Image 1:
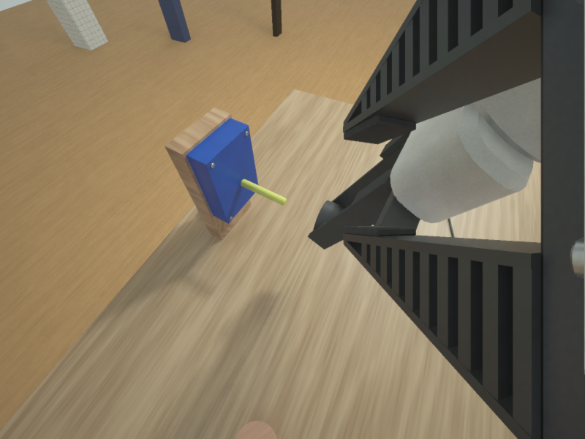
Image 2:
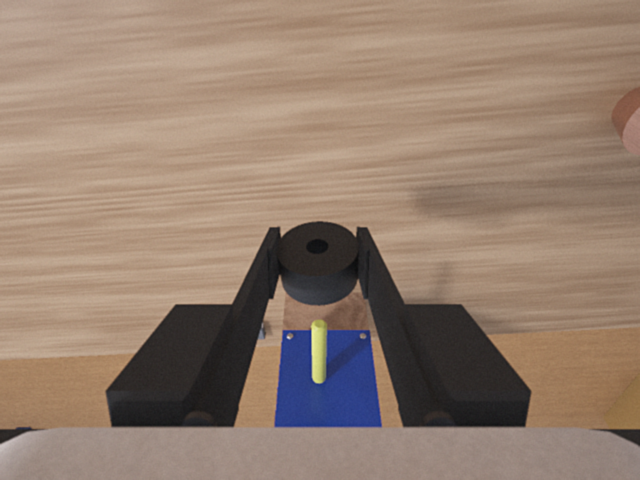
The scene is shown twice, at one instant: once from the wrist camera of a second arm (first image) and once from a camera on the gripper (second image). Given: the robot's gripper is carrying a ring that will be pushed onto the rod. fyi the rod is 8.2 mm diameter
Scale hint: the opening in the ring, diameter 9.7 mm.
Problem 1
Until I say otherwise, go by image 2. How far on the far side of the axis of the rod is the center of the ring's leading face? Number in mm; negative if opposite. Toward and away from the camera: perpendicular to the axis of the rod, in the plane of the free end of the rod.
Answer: -3.4
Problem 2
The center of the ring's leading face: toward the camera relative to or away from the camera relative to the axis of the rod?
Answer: toward
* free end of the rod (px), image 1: (285,202)
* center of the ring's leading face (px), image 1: (320,217)
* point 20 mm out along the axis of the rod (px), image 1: (302,210)
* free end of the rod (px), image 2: (319,323)
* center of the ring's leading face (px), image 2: (319,276)
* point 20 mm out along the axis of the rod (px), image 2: (319,299)
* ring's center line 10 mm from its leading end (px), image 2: (318,260)
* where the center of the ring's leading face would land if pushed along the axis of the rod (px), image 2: (319,329)
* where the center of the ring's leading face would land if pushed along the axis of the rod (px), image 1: (285,200)
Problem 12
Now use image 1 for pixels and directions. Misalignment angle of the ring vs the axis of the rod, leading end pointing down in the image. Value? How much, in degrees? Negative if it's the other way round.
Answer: 3
